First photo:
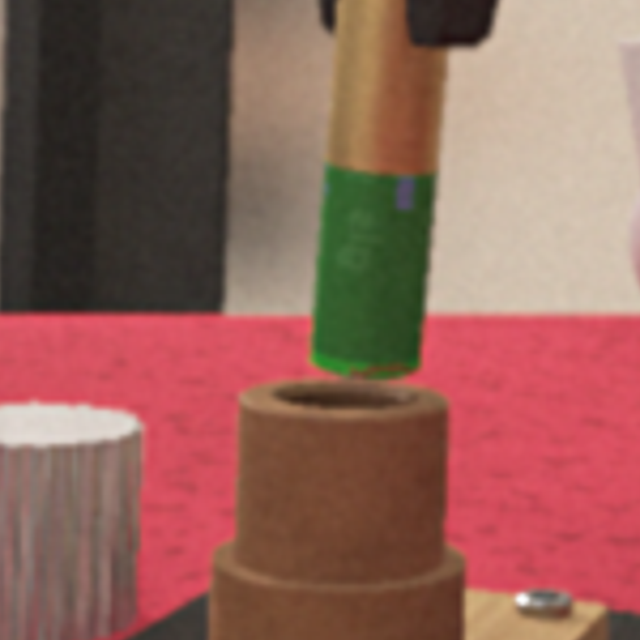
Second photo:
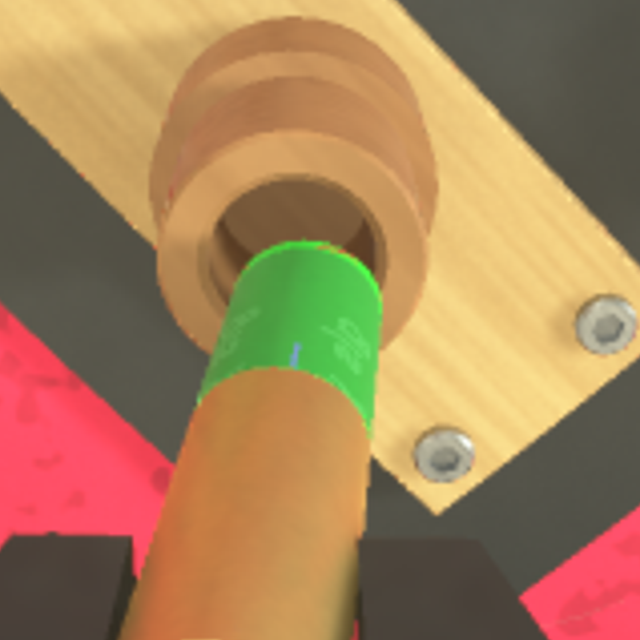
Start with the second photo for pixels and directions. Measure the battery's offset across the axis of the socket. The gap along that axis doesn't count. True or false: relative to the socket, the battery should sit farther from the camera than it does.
False
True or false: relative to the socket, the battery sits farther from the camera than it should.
True
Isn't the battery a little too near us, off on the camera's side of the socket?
No
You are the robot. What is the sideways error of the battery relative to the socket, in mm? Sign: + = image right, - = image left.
+1.1 mm
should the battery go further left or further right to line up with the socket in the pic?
further left
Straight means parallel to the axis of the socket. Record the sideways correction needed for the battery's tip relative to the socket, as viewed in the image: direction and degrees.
Left, 5°
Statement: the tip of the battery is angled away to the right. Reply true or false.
true
